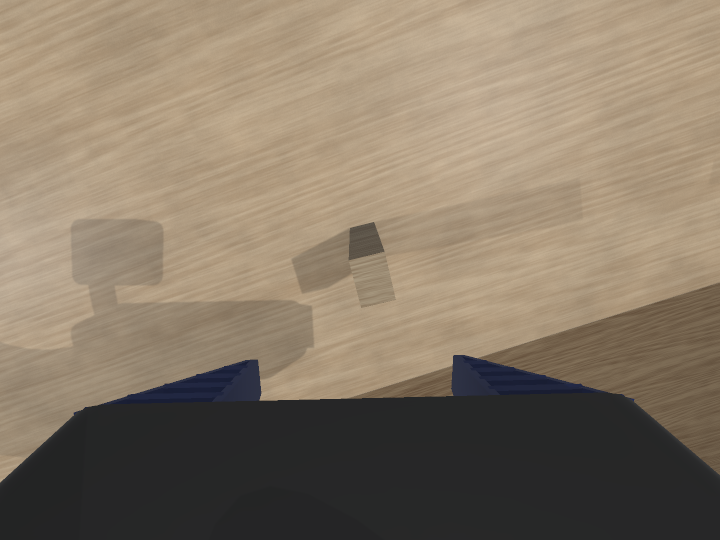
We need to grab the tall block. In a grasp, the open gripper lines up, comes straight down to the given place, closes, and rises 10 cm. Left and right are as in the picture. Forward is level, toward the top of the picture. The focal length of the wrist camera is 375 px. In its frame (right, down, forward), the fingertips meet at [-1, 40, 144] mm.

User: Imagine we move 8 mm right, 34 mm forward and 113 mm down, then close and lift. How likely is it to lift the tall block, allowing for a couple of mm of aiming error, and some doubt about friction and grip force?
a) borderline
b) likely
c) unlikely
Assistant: a

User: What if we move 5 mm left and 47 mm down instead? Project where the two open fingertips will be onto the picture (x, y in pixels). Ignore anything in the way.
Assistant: [271, 324] and [417, 321]

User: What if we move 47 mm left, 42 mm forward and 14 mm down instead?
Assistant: [138, 262] and [331, 259]

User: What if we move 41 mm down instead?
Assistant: [279, 329] and [430, 326]
